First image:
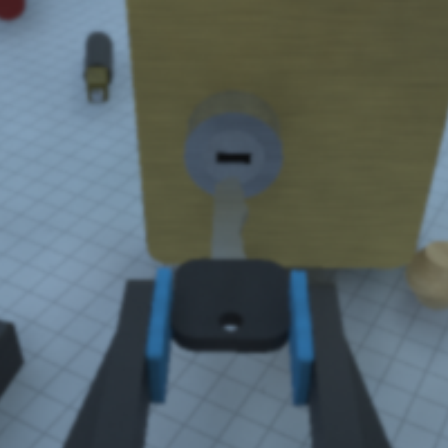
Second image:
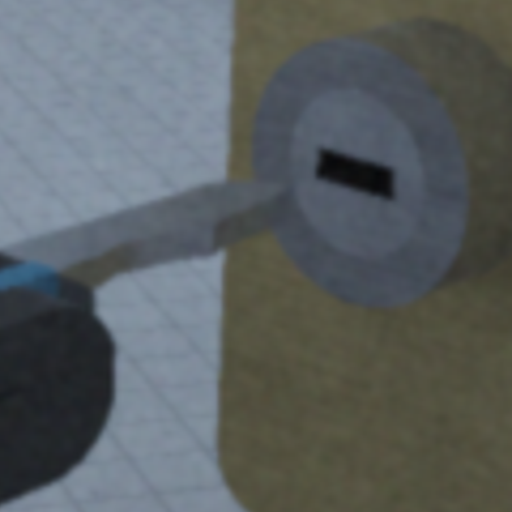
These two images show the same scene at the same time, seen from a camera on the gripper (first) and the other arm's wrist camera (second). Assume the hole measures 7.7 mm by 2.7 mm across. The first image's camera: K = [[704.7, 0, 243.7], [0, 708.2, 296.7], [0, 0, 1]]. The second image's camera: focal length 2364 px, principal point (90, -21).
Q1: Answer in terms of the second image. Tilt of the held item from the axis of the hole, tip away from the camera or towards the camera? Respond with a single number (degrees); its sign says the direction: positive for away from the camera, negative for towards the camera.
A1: 0
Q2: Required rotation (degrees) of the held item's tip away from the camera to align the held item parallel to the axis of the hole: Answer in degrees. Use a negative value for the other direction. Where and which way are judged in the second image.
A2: 0
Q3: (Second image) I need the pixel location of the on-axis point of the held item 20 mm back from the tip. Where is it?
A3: (92, 259)
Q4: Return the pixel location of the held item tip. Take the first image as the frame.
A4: (233, 181)
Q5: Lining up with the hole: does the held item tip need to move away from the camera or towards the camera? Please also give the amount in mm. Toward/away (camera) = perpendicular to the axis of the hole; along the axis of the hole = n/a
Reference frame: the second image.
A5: 0 mm
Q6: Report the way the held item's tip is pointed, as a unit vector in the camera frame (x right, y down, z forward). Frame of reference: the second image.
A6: [0.70, -0.15, 0.70]
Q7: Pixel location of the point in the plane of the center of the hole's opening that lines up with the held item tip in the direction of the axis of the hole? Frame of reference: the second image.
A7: (355, 173)
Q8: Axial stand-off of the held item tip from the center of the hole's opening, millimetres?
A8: 9 mm
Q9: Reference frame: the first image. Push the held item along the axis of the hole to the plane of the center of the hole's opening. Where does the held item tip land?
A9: (233, 158)
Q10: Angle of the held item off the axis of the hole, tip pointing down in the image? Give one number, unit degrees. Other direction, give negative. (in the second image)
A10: 0
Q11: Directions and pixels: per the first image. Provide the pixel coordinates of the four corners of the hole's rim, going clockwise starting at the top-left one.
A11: (215, 152), (251, 152), (251, 163), (215, 163)
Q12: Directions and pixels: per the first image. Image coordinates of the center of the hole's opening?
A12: (233, 158)
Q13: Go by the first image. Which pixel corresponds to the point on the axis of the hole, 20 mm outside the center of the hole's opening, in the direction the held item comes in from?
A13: (232, 212)
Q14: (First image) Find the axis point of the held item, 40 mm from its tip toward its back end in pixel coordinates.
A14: (230, 317)
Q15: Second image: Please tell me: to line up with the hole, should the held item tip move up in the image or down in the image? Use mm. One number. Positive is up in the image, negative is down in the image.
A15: 0
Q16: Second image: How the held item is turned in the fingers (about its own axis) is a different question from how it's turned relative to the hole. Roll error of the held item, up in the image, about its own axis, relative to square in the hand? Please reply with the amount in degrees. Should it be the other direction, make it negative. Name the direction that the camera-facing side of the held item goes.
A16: 0
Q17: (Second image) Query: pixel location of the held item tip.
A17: (278, 198)
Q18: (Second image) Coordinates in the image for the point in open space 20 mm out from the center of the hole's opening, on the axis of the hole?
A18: (182, 230)
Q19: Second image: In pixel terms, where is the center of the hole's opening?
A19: (355, 173)
